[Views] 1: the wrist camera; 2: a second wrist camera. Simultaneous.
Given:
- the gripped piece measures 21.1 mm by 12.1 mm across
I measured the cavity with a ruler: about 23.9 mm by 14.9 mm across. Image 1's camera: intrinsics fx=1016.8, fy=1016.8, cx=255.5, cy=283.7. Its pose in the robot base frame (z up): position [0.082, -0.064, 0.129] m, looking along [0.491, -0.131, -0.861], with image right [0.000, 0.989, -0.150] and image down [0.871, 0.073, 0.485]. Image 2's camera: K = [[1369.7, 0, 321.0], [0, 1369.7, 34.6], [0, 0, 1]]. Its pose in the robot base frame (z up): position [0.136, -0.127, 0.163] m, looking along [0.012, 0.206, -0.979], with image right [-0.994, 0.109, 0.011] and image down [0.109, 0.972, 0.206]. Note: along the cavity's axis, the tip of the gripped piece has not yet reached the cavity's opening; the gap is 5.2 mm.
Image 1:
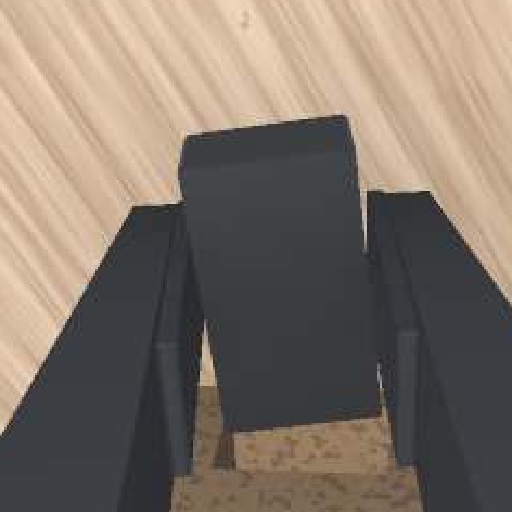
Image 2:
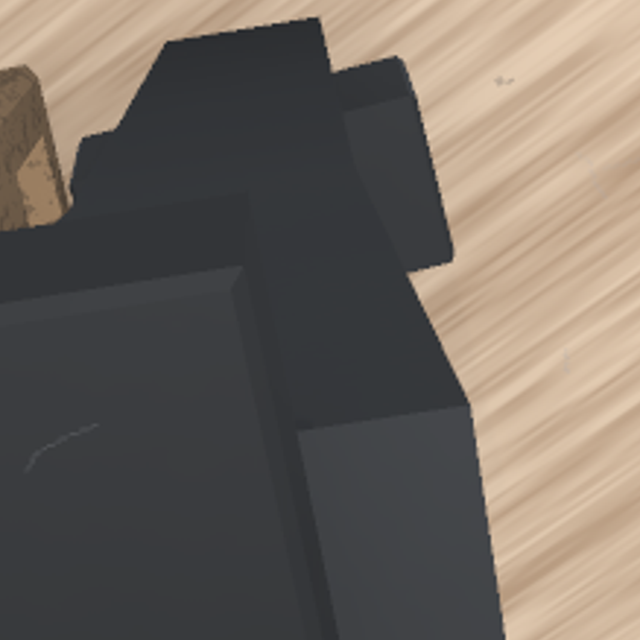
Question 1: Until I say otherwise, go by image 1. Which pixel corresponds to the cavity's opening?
(303, 437)

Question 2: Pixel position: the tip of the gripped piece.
(302, 403)

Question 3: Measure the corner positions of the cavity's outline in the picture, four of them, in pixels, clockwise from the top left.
(229, 404), (391, 408), (387, 474), (210, 468)

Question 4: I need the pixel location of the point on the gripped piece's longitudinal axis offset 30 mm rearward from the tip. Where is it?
(274, 205)

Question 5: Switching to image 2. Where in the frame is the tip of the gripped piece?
(99, 241)

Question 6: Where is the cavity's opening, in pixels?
(54, 252)

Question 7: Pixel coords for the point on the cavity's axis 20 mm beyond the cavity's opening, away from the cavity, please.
(226, 220)

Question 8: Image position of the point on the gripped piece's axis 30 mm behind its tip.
(353, 175)

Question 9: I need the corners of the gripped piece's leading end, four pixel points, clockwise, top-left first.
(78, 146), (128, 290), (122, 339), (68, 187)

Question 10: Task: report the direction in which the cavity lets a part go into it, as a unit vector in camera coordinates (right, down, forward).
[-0.98, 0.19, 0.03]

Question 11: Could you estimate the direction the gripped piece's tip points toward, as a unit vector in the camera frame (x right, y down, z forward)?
[-0.97, 0.25, 0.02]

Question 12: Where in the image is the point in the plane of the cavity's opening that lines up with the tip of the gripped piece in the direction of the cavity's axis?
(55, 249)

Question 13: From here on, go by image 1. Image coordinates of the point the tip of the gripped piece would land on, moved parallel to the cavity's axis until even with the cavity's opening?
(304, 433)

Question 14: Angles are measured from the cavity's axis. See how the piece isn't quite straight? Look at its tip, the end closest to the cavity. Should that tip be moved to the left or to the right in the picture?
Left

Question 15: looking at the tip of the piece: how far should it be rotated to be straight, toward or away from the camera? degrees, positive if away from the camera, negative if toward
+2°

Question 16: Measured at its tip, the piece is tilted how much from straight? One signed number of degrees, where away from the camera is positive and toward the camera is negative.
-2°

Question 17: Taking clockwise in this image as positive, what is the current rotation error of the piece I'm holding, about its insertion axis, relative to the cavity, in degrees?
-9°

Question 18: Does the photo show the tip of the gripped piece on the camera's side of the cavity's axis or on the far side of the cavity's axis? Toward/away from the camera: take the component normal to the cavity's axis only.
far side
